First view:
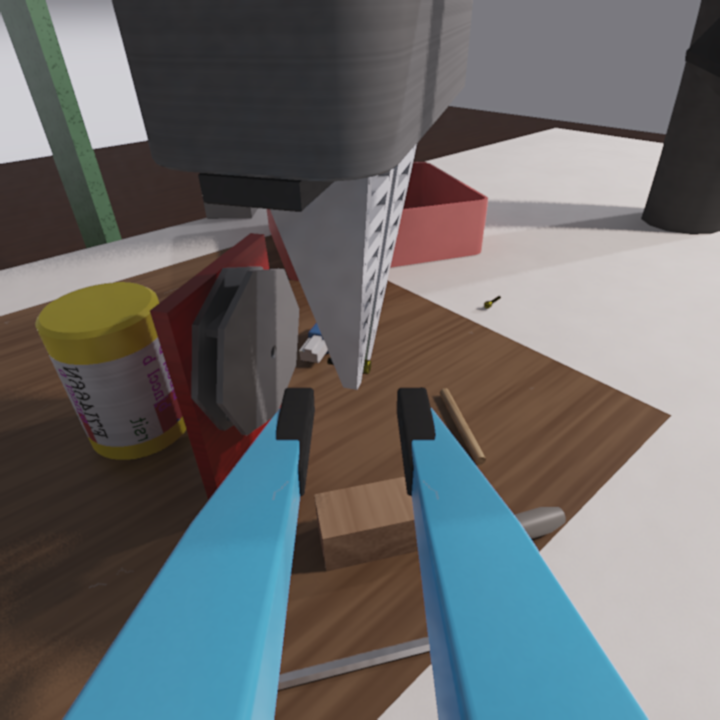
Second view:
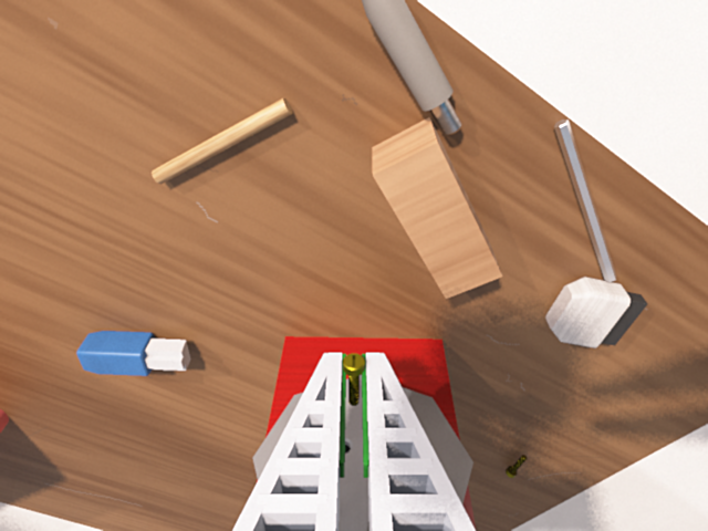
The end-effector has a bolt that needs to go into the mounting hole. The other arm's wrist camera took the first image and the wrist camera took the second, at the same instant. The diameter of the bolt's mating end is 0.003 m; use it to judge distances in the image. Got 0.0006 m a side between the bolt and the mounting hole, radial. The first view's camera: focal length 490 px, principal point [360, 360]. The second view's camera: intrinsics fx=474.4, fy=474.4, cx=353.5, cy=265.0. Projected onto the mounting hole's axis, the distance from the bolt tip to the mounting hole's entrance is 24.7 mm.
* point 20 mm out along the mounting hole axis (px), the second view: [343, 405]
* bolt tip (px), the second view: [353, 401]
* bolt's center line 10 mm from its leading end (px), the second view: [353, 377]

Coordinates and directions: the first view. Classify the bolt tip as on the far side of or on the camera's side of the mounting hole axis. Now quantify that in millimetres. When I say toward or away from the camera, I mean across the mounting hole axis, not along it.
3.9 mm to the camera's side

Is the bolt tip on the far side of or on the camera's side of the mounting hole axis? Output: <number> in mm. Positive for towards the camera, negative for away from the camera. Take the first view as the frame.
3.9
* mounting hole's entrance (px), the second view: [344, 445]
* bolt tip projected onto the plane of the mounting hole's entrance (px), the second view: [353, 452]
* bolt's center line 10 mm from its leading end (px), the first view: [353, 364]
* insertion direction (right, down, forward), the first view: [-0.96, -0.15, 0.25]

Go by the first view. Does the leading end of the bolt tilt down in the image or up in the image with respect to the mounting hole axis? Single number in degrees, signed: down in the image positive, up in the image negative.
0
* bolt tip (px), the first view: [328, 360]
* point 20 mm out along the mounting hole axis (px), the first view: [320, 359]
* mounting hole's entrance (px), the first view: [273, 352]
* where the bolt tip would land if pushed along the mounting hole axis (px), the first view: [269, 351]

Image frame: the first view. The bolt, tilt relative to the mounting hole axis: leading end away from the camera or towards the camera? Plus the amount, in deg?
0 degrees
